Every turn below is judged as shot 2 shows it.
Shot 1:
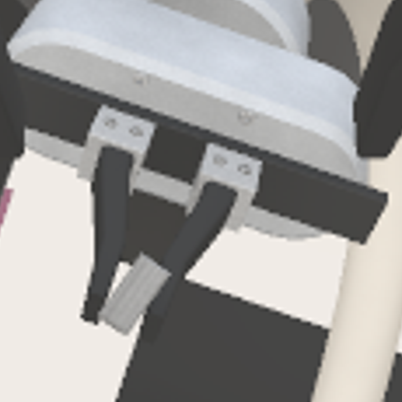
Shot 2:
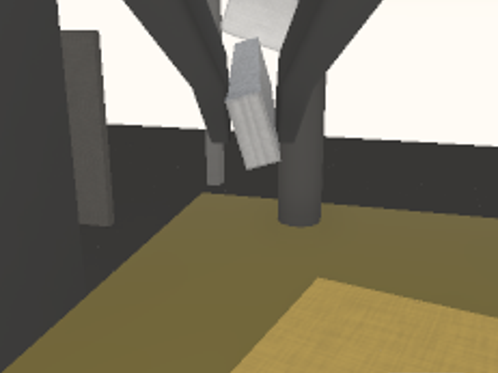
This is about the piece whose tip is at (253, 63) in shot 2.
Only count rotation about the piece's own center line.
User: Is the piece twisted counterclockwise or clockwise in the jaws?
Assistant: Counterclockwise
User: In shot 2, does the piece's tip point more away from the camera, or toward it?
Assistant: Away
